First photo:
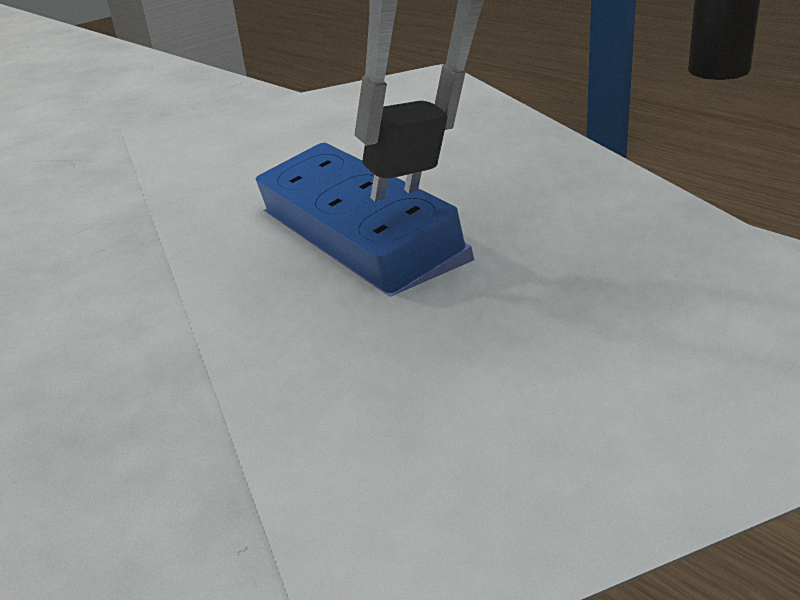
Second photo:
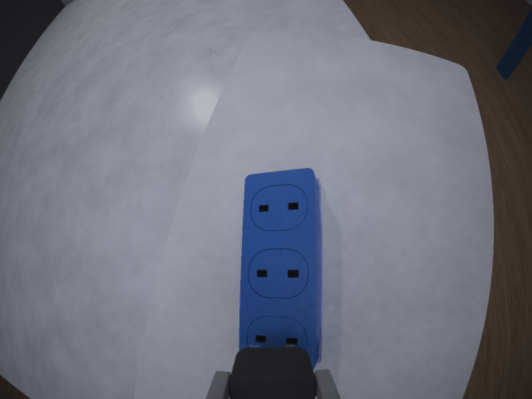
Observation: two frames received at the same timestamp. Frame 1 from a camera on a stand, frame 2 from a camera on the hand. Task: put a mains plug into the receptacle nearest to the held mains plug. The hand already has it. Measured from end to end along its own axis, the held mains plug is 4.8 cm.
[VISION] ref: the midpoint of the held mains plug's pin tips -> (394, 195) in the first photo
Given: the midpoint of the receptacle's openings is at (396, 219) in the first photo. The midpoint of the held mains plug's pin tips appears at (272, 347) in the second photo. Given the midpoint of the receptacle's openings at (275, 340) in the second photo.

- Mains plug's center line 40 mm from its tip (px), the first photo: (406, 126)
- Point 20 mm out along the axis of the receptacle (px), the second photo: (266, 347)
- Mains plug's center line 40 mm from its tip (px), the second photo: (272, 385)
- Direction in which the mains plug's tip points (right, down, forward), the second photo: [0.02, 0.08, 1.00]
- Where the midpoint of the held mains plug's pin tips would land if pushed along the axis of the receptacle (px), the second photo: (278, 342)
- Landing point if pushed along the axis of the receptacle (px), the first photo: (400, 218)

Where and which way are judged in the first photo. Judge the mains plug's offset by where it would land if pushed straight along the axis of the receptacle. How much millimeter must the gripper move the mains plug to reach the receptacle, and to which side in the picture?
2.1 mm to the left

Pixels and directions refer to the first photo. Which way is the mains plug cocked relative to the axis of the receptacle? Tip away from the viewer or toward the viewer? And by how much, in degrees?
Away, 4°

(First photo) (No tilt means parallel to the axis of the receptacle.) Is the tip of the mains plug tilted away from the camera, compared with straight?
Yes

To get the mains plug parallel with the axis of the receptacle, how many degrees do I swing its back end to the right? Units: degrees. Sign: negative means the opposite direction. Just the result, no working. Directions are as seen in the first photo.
-22

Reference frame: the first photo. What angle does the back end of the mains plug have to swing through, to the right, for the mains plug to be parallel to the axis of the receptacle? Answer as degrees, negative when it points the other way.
-22
